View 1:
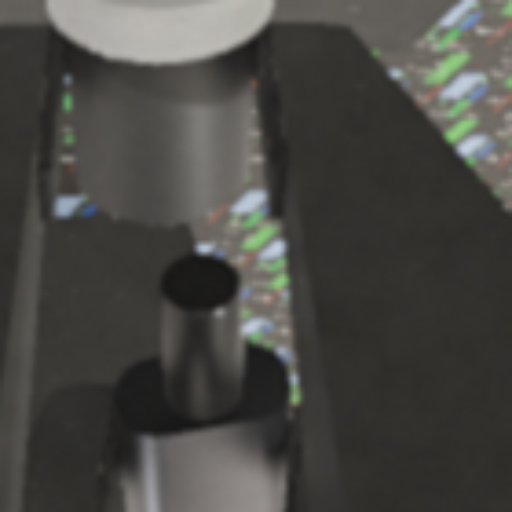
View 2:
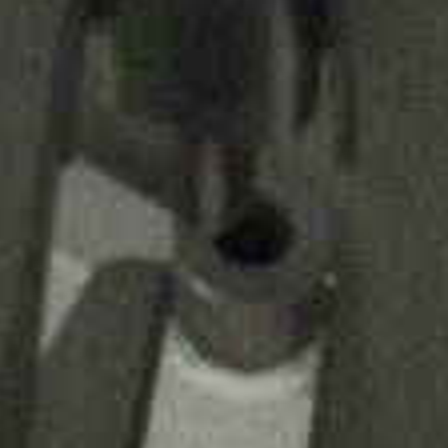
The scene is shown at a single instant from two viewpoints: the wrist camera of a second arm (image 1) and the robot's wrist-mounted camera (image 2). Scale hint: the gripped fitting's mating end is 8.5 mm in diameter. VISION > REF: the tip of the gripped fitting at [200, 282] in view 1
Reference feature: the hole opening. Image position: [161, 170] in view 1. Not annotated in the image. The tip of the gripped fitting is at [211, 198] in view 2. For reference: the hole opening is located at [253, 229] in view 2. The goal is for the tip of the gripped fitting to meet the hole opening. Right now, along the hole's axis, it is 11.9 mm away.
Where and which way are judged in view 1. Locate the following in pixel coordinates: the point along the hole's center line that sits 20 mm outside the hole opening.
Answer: [163, 319]
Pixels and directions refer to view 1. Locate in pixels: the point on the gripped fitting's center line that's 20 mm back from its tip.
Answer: [203, 400]
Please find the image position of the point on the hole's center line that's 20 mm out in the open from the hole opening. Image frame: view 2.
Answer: [257, 133]
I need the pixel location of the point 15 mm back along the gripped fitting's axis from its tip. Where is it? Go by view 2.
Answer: [208, 101]
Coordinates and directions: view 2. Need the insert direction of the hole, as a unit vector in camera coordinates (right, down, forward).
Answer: [-0.03, 0.54, 0.84]
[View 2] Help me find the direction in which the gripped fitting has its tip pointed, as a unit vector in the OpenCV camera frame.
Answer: [-0.02, 0.64, 0.77]
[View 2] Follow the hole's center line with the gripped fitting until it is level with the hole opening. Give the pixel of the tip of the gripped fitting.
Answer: [211, 251]
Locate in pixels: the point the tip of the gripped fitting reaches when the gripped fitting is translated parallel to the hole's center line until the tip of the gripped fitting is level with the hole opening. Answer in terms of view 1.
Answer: [201, 190]
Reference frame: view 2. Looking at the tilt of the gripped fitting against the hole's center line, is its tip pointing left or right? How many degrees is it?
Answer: 0.8 deg right
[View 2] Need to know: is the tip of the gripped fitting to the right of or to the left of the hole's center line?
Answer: left
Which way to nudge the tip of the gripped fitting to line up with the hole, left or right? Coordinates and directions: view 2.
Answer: right
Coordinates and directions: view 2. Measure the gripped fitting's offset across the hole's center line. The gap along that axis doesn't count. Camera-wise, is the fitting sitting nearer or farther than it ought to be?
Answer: nearer
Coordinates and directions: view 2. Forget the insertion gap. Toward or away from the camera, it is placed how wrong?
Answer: Too much toward the camera
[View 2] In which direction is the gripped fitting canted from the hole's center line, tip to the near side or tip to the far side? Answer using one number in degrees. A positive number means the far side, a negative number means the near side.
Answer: -7.0
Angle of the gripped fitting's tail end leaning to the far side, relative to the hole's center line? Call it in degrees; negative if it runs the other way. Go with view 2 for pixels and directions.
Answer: +7.0
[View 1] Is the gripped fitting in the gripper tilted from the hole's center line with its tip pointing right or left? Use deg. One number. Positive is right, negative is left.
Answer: -1.6
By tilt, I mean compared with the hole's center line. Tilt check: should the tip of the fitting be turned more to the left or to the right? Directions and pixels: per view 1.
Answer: right
